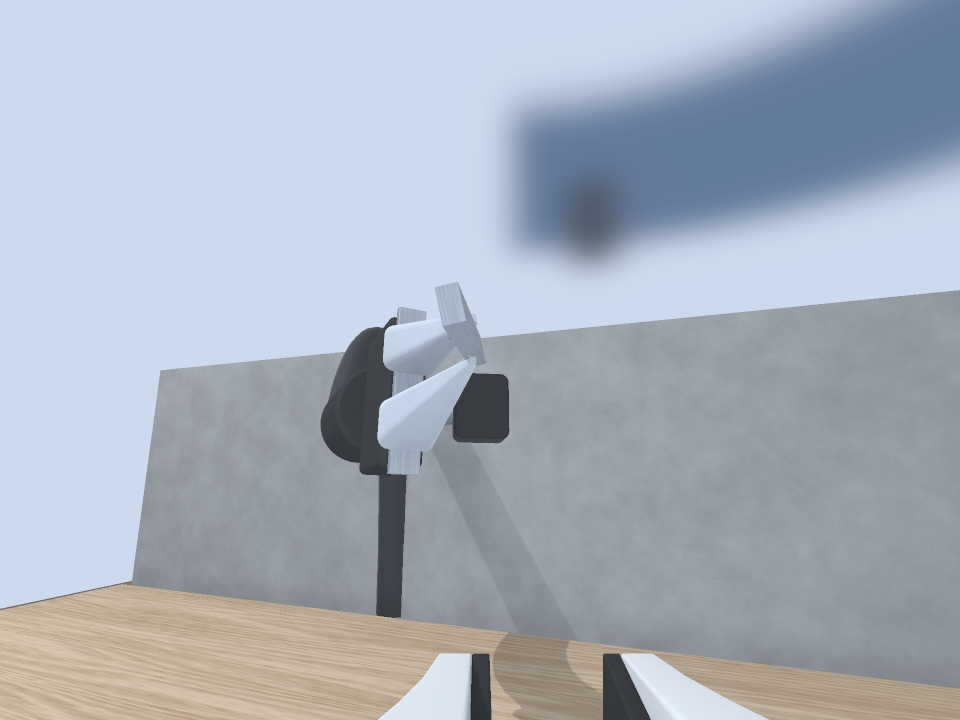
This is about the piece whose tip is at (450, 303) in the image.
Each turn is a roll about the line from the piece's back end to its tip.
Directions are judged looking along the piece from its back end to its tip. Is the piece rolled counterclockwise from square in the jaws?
no
